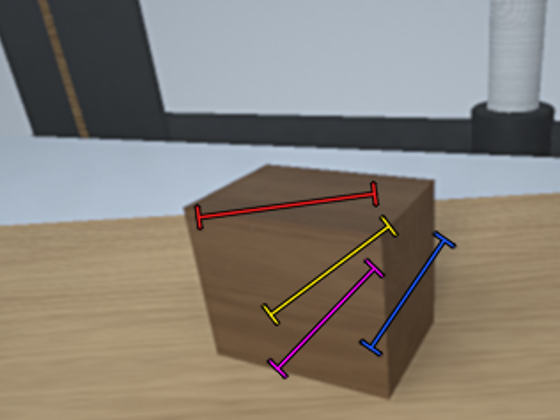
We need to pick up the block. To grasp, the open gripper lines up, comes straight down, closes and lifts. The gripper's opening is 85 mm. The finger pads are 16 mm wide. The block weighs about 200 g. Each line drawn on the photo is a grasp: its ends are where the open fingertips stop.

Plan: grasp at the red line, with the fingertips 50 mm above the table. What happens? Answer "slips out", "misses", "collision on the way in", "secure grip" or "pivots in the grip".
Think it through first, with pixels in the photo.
Open fingertips: (198, 217) and (374, 193)
Way in: clear.
The fingers overlap it by 20 mm from their tips.
They meet a corner or a slope.
That's too steep for friction to hold.
Answer: slips out
